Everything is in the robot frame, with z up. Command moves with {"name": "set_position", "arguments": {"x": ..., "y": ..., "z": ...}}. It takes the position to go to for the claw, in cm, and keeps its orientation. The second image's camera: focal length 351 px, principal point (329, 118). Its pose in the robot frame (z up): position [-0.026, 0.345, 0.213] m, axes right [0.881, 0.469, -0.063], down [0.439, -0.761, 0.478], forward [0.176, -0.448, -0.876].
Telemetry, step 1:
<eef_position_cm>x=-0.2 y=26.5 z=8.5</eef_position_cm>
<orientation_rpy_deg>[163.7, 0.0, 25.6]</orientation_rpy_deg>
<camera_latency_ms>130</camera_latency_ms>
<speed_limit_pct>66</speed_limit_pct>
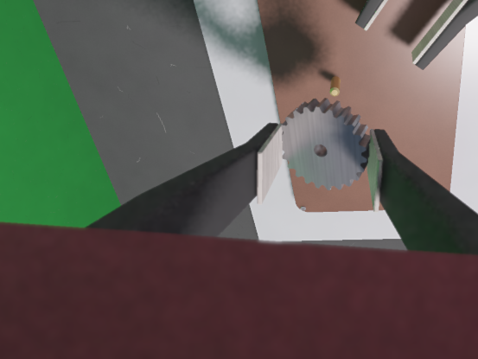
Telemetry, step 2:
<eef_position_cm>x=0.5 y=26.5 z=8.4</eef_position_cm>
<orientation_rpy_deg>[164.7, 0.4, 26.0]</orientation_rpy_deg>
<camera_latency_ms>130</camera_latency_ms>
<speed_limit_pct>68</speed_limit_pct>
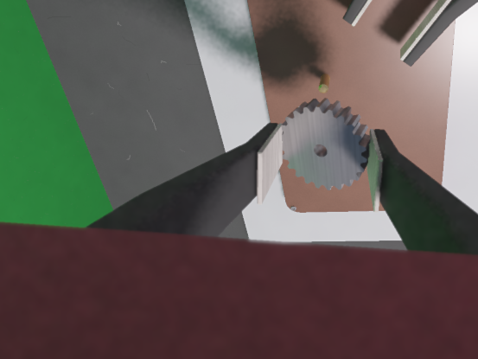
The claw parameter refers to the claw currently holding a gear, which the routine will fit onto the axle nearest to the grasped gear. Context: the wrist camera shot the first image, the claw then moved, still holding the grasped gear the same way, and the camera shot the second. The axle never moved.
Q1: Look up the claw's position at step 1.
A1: x=-0.2 y=26.5 z=8.5
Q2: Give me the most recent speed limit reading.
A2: 68%
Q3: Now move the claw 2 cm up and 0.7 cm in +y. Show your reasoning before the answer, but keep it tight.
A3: Now at x=0.5 y=26.5 z=8.4
Move by x=0.0 y=0.7 z=2.0
x: 0.5 + 0.0 = 0.5
y: 26.5 + 0.7 = 27.2
z: 8.4 + 2.0 = 10.4
So: {"name": "set_position", "arguments": {"x": 0.5, "y": 27.2, "z": 10.4}}
